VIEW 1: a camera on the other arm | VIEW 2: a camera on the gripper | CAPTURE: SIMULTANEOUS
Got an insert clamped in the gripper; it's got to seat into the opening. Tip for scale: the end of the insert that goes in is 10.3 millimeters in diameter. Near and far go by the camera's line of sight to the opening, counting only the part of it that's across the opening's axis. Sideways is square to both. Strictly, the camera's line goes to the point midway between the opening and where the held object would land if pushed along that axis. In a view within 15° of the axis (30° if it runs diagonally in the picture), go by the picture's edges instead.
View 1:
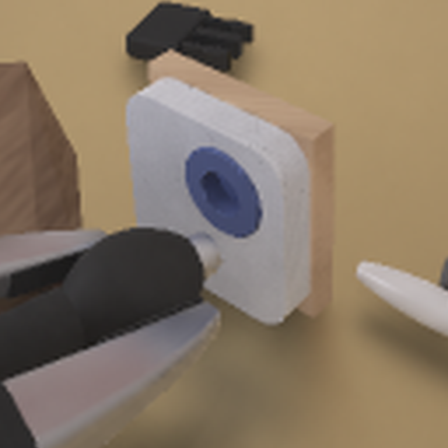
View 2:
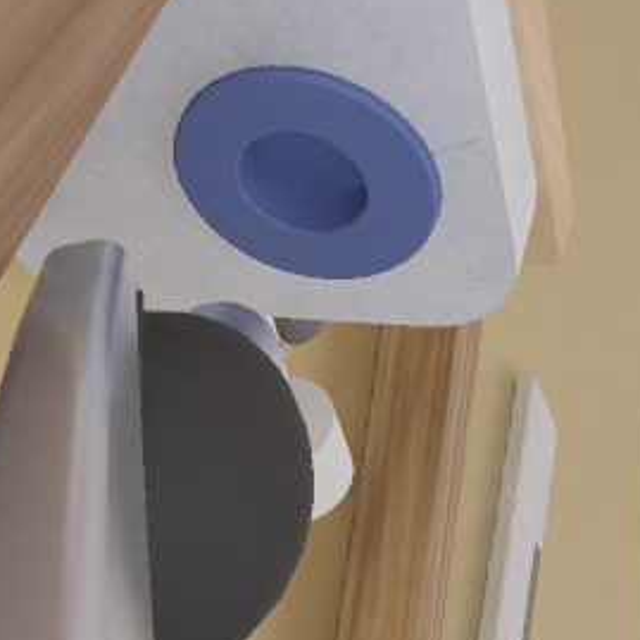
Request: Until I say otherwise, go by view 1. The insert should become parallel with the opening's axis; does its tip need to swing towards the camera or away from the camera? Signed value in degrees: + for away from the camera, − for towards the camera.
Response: 8
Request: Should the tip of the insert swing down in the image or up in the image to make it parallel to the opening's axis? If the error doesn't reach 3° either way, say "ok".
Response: Up
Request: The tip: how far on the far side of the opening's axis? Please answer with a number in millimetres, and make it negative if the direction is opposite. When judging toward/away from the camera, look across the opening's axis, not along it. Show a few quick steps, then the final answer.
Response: View 1: tip at (211, 250), opening at (220, 194)
View 2: tip at (234, 342), opening at (300, 184)
Let g be the gap along the axis, d the offset away from view 1's camera, and s the offset downward in view 1
s ≈ 9.0 mm
In view 1 it looks 9.0 mm out along the axis: 0.83 g + 0.55 d - 0.01 s = 9.0
In view 2 it looks 0.1 mm across the axis (right is positive): -0.99 d - 0.16 s = 0.1
Solving: g = 12.0 mm, d = -1.6 mm
Answer: -1.6
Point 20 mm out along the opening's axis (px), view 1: (160, 239)
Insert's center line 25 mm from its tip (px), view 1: (115, 298)
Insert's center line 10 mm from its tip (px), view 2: (192, 409)
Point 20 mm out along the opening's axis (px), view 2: (229, 351)
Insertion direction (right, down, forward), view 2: [0.37, -0.68, 0.63]
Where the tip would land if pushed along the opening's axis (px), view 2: (274, 248)
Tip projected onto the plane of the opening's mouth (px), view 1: (245, 222)
